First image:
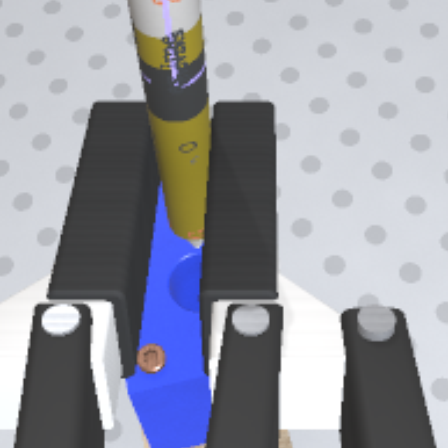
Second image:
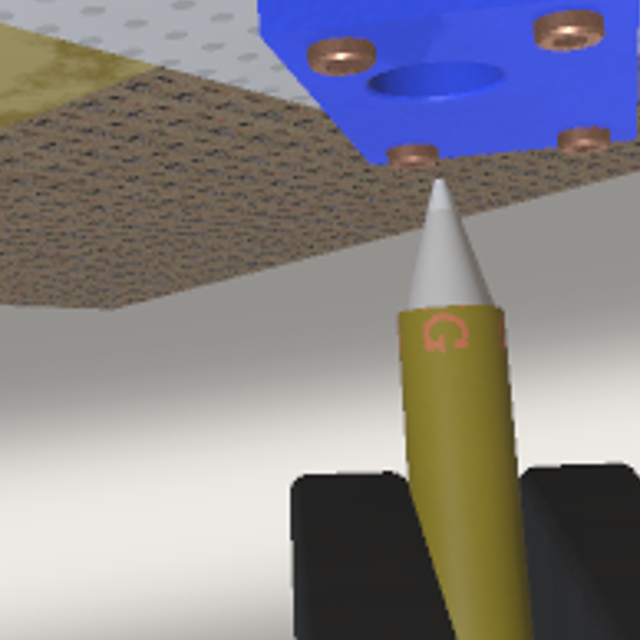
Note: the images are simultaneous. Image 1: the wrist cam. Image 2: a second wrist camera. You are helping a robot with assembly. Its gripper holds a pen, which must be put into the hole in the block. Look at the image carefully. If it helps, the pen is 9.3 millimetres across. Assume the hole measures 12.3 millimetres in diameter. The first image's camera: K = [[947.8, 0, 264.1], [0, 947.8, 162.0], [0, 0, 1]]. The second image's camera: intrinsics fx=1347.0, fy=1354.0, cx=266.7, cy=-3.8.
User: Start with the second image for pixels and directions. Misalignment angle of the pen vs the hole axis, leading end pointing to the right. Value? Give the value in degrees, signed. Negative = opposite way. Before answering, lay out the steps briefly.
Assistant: Leading end at (439, 179)
30 mm back along its center line: (467, 537)
If it were straight, that would be at (470, 537)
The difference has a component of 2.6 px to the left
At about 12.11 px/mm, that's 2.6 / 12.11 = 0.2 mm
Its rear end leans asin(0.2 / 30) = 0° that way
Final answer: 0

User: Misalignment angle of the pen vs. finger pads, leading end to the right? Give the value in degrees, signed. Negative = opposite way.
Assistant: 0

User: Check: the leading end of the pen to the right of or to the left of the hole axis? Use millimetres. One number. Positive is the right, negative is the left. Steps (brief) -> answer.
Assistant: Leading end at (439, 179), hole at (436, 82)
Gap along the axis ≈ 8.0 mm
Pushed straight in, it lands at (432, 93)
Its miss has a component of 4.8 px to the left
Scale that way ≈ 11.03 px/mm
Offset = 4.8 / 11.03 = 0.4 mm
Final answer: -0.4

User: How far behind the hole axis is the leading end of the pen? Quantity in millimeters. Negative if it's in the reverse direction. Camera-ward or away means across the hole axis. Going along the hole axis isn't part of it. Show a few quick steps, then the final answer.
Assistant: The second image: leading end at (439, 179), hole at (436, 82)
The first image: leading end at (197, 246), hole at (199, 281)
Let g be the gap along the axis, d the offset away from the second image's camera, and s the offset to the right in the second image
s ≈ -0.4 mm
In the second image it looks 8.8 mm out along the axis: 0.96 g + 0.27 d = 8.8
In the first image it looks 6.8 mm out along the axis: 0.42 g + 0.91 d + 0.04 s = 6.8
Solving: g = 8.1 mm, d = 3.7 mm
Final answer: 3.7
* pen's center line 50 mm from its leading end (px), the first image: (176, 95)
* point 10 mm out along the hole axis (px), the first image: (196, 259)
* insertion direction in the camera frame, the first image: [0.01, 0.52, 0.85]
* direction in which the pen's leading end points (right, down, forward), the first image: [0.00, 0.52, 0.85]
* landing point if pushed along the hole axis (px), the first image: (200, 264)
